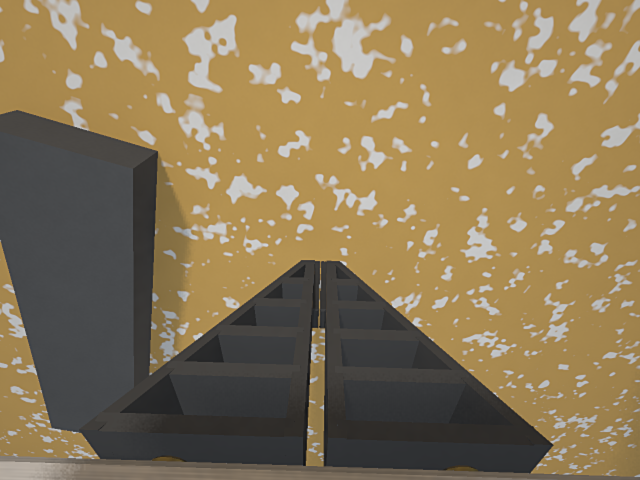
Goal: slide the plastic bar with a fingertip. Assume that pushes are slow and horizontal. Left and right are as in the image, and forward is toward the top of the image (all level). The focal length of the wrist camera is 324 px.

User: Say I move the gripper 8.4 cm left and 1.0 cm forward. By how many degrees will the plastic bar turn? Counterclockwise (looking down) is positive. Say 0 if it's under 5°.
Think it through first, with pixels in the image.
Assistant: The push goes from (320, 269) to (25, 239).
In the image, it goes mostly left.
The center of mass is at (92, 322). Projected to the push's height, it's at (89, 326).
The push's line passes above the center of mass.
Pushing left, above the center of mass, turns it counterclockwise.
Answer: 29

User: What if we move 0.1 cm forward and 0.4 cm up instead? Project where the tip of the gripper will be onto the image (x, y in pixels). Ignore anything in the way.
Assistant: (320, 275)
